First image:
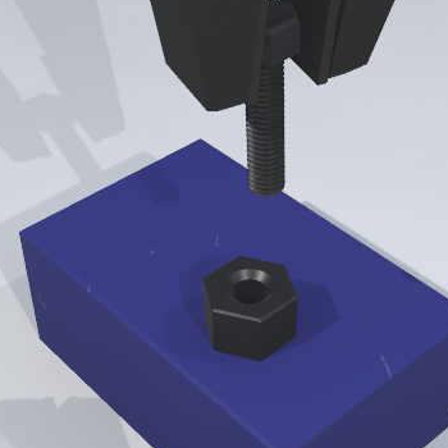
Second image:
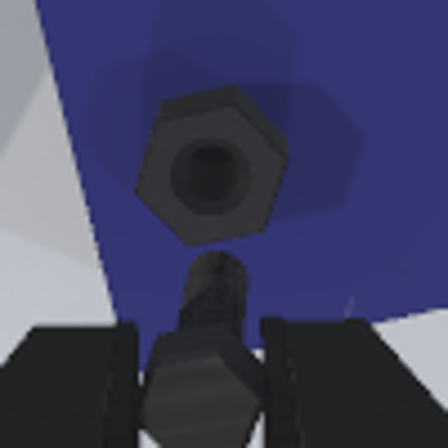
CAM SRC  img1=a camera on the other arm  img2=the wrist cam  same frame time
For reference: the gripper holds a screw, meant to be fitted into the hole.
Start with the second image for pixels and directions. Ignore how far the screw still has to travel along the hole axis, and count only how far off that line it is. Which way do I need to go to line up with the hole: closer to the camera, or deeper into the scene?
Closer to the camera.

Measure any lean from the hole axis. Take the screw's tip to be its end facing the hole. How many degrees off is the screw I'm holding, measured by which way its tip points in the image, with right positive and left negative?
2°

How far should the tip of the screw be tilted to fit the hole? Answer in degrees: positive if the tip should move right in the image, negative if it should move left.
-2°

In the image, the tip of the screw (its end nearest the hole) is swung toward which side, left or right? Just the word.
right

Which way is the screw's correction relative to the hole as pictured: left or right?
Left
